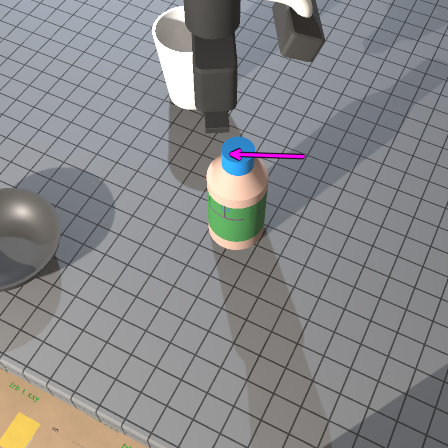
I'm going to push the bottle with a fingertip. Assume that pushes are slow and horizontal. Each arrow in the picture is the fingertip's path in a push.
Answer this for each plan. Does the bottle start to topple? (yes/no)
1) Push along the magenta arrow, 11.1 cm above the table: yes
